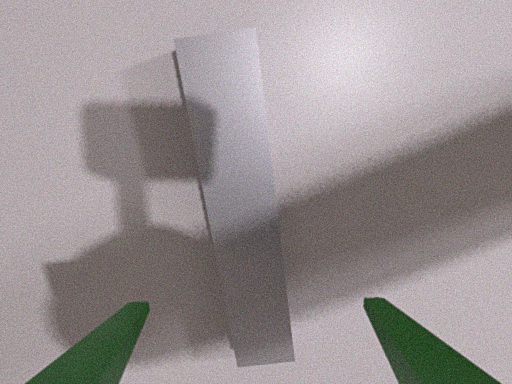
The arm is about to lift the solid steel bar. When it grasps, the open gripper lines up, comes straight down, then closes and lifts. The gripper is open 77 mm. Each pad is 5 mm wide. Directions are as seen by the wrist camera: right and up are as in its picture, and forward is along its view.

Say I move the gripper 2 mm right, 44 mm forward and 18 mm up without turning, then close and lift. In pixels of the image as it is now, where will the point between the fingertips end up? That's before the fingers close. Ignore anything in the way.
[260, 234]

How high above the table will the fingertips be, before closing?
7 mm

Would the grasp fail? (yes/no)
no
